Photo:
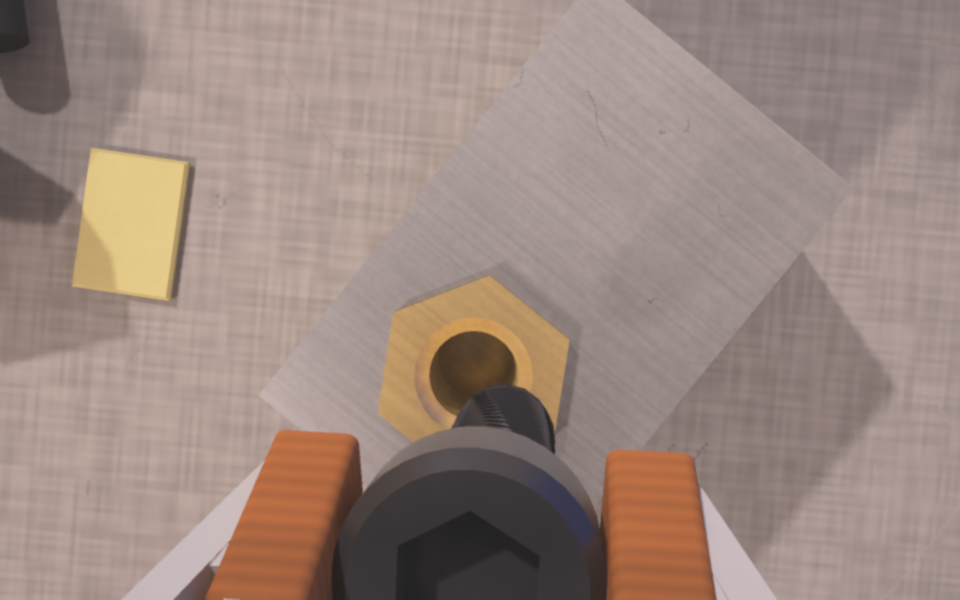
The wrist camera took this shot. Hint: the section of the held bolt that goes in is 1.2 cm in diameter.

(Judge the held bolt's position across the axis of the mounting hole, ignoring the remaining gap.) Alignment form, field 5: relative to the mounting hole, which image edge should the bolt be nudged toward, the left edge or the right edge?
Left edge
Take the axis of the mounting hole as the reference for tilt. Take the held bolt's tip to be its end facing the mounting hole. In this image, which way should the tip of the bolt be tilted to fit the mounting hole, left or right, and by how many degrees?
Left, 4 degrees
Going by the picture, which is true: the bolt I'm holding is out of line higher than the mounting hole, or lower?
lower
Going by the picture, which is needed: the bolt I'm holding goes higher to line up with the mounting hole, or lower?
higher
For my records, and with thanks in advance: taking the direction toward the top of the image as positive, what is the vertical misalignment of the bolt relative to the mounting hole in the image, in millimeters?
-4 mm
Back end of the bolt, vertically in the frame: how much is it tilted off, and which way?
2°, down
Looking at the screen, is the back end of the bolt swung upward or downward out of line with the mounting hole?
downward
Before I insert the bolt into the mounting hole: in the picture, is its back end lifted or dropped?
Dropped
